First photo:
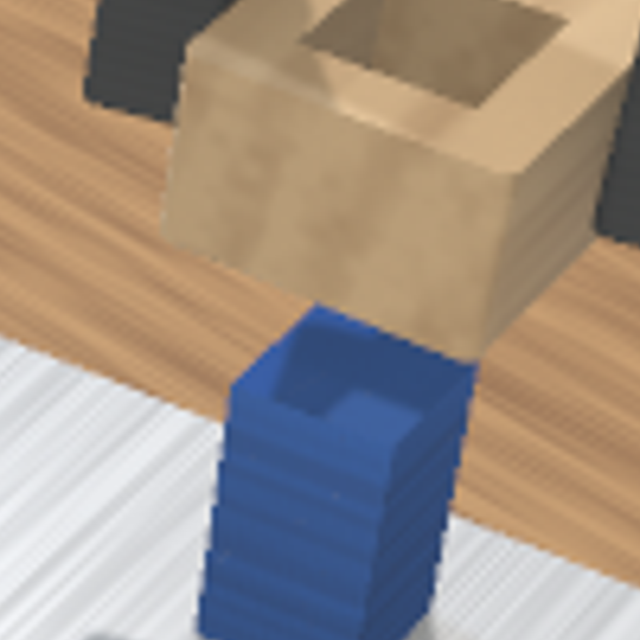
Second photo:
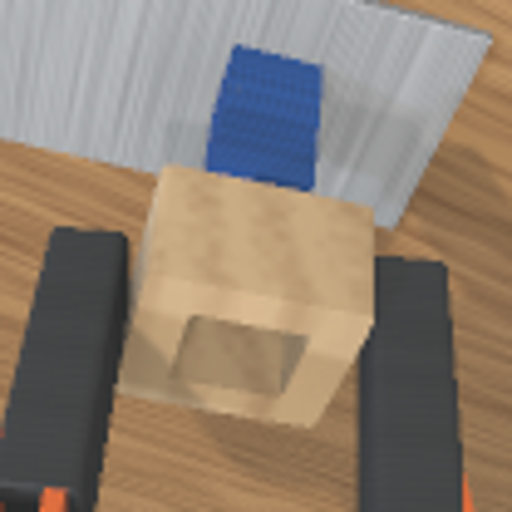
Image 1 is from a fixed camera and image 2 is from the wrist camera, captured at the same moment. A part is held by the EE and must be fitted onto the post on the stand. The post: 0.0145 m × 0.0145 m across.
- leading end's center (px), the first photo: [395, 218]
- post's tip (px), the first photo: [355, 372]
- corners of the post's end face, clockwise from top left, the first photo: [230, 384], [318, 301], [479, 361], [394, 447]
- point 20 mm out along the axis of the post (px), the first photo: [391, 162]
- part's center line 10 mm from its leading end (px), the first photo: [416, 113]
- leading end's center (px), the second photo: [246, 249]
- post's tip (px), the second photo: [252, 208]
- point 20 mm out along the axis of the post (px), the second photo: [238, 319]
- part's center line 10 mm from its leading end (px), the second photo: [241, 309]
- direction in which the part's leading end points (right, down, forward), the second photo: [0.01, -0.79, 0.61]
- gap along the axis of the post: 11.9 mm
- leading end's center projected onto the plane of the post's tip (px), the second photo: [254, 185]
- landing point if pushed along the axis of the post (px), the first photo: [374, 341]
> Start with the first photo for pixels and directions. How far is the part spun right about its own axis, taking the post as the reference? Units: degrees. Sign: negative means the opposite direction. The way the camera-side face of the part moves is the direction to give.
0
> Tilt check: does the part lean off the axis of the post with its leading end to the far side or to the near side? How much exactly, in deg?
2° to the far side
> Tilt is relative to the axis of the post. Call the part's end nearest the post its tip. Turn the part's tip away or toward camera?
toward
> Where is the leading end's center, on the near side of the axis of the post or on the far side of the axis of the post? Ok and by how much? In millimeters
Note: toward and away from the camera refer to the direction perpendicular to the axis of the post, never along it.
4.8 mm to the far side
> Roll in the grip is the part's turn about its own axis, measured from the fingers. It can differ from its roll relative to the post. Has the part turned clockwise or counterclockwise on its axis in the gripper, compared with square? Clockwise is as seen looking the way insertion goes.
clockwise
